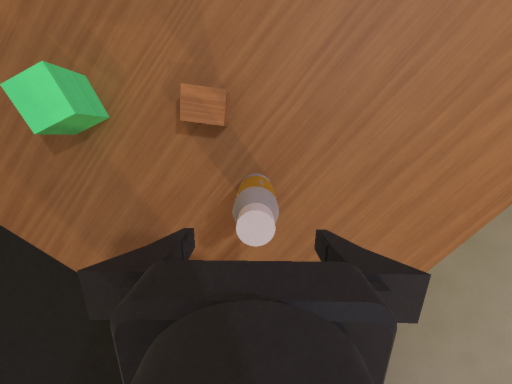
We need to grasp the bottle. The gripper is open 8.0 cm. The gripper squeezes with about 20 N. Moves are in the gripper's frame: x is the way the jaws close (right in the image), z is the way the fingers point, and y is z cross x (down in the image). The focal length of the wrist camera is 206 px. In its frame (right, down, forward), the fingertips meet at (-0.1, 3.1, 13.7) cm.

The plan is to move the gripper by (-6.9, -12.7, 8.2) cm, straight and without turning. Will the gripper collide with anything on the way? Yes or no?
No
